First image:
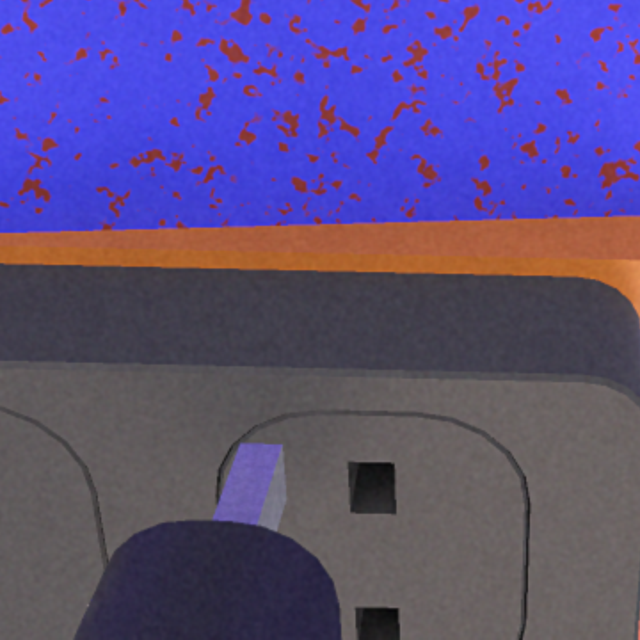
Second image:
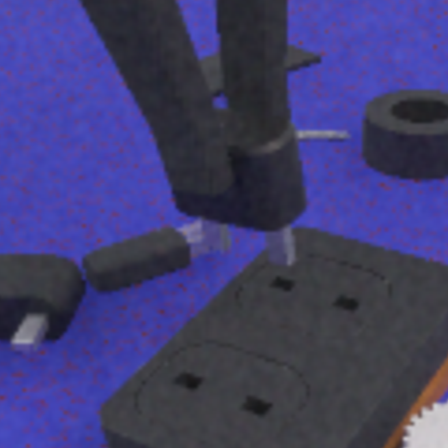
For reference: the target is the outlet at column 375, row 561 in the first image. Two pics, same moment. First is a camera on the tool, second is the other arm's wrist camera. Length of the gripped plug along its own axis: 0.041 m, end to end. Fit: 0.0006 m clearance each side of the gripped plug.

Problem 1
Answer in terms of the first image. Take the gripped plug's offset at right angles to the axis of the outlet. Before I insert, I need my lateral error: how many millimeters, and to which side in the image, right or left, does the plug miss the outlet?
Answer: 10.8 mm, left
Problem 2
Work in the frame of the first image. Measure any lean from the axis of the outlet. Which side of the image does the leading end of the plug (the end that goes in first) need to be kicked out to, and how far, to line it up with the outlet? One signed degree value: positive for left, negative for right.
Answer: 2°
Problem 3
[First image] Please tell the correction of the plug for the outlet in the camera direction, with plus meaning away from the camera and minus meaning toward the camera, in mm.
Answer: +13.6 mm
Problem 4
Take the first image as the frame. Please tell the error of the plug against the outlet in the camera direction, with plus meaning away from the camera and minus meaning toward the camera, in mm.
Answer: -13.6 mm
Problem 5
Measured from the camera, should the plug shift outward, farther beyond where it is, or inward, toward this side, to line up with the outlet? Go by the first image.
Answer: Outward
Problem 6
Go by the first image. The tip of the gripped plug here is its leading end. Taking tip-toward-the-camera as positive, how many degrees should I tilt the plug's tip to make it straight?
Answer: 3 degrees
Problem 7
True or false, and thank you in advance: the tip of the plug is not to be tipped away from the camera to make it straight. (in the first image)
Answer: True
